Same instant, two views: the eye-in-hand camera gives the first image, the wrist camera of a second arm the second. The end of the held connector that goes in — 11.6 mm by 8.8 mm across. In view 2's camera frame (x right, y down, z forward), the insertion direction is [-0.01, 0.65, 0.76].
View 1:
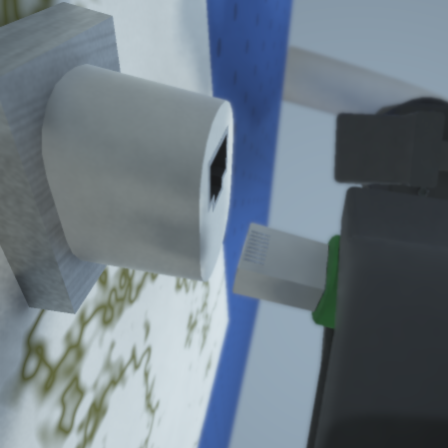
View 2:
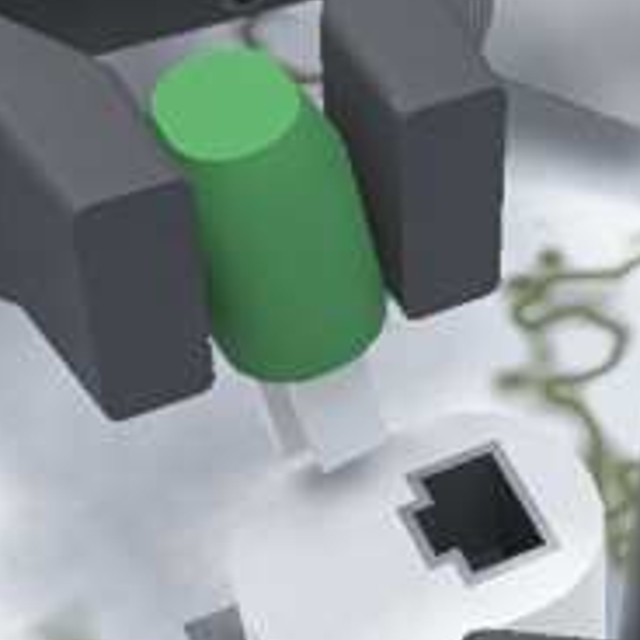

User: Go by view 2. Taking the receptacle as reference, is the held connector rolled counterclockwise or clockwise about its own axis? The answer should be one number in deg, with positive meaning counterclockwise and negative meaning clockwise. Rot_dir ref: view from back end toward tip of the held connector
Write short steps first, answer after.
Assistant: Across its tip, its midline runs from (287,437) to (373,394)
Matched to the receptacle, that would run from (286,435) to (375,396)
So it's rolled about 3° counterclockwise
Answer: 3
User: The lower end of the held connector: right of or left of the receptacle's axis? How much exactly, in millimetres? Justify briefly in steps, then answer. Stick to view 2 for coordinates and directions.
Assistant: Tip at (330,415), receptacle at (482,511)
Gap along the axis ≈ 6.7 mm
Pushed straight in, it lands at (339,462)
Its miss has a component of 135.0 px left
Scale that way ≈ 10.86 px/mm
Offset = 135.0 / 10.86 = 12.4 mm
Answer: 12.4 mm left
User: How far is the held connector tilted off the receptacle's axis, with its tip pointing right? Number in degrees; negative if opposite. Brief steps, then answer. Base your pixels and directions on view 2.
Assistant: Tip at (330,415)
30 mm back along its center line: (252,184)
If it were straight, that would be at (286,171)
The difference has a component of 35.3 px left
At about 12.79 px/mm, that's 35.3 / 12.79 = 2.8 mm
Its back end leans asin(2.8 / 30) = 5° that way, so its tip points right
Answer: 5
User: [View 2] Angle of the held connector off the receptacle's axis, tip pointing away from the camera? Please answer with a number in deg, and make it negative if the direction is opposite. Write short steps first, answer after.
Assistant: If it were straight, the held connector would be seen about 41° from end-on
It's seen about 40° from end-on
Its back end leans 41 - 40 = 1° towards the camera, so its tip points away from the camera
Answer: 1
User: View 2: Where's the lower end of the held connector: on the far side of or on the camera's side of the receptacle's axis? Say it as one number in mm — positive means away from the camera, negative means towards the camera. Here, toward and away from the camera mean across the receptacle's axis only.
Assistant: 8.2
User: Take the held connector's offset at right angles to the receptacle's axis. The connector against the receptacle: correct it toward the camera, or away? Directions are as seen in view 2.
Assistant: toward the camera
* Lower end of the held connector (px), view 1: (241,256)
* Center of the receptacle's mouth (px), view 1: (218,167)
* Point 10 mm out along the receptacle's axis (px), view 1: (275,180)
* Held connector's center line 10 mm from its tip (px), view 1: (296,270)
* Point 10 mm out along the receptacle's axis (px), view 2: (475,442)
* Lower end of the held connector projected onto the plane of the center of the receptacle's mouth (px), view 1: (201,249)
